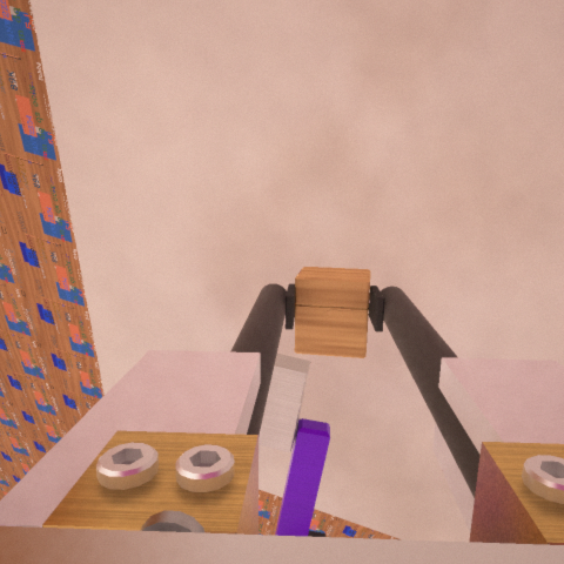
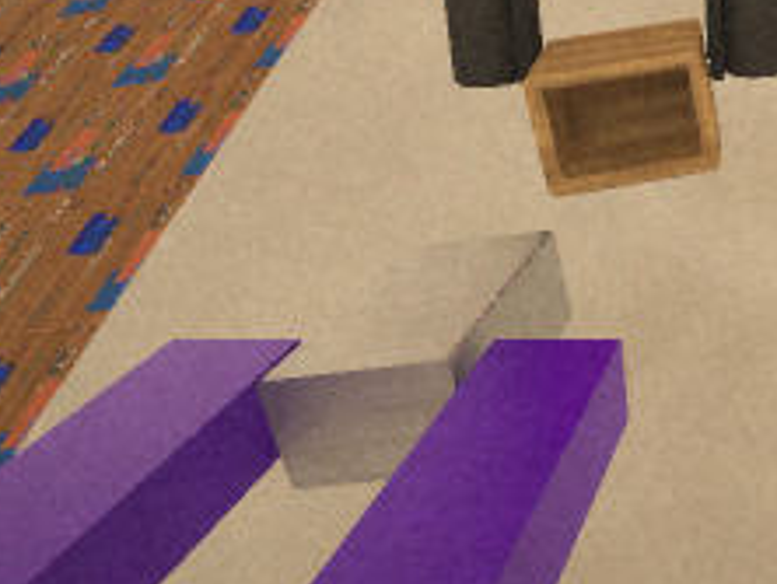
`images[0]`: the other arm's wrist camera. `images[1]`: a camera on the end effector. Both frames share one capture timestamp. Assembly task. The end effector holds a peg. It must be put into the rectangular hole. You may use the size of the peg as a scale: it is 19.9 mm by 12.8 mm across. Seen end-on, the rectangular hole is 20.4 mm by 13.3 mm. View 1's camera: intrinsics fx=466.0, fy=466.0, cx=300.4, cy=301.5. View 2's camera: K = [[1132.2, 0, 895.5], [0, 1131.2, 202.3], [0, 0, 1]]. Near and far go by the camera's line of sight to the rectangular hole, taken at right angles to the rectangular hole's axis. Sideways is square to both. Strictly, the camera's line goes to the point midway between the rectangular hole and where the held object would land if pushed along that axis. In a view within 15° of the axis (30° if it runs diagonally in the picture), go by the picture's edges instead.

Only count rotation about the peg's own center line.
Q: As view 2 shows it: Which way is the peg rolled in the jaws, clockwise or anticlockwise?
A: anticlockwise

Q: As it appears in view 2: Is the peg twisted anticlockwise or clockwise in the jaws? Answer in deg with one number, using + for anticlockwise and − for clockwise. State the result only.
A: 7

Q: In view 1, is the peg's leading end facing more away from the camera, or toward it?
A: toward
